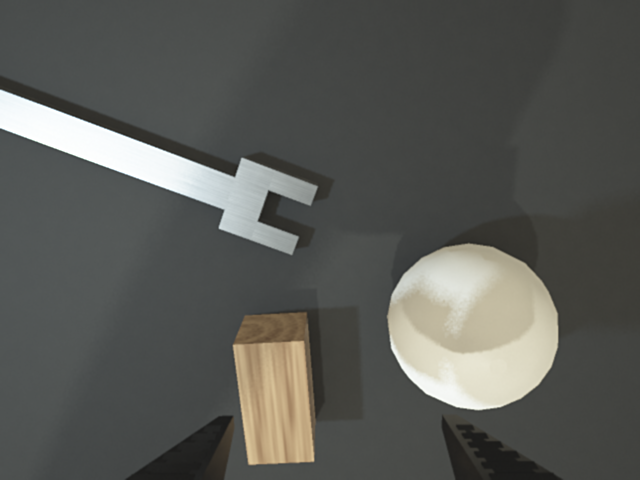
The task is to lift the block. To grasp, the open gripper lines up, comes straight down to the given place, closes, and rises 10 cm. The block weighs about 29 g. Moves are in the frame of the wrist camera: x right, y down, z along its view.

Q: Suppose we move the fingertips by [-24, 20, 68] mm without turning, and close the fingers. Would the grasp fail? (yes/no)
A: no
